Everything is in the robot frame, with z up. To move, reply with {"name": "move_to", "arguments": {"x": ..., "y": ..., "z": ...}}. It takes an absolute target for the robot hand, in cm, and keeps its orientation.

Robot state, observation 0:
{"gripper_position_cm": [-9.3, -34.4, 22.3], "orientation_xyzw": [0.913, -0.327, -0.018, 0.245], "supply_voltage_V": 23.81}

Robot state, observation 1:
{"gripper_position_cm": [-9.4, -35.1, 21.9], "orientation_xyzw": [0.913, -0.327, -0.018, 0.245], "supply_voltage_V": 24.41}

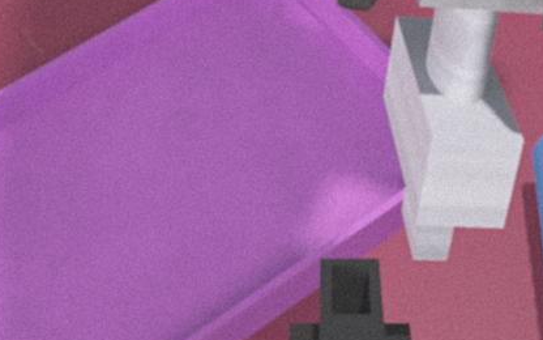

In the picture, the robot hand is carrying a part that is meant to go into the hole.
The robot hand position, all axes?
[-9.4, -35.1, 21.9]
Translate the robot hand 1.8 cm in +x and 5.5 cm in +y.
{"name": "move_to", "arguments": {"x": -7.6, "y": -29.6, "z": 21.9}}
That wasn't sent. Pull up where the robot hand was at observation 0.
[-9.3, -34.4, 22.3]
